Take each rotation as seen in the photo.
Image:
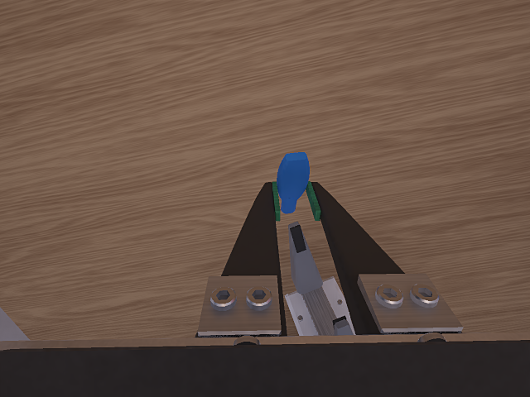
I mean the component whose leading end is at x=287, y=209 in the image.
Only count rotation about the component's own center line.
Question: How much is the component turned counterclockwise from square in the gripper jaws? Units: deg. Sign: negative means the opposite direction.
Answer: 6.8
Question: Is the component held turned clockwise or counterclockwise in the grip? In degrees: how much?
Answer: Counterclockwise, 6.8°
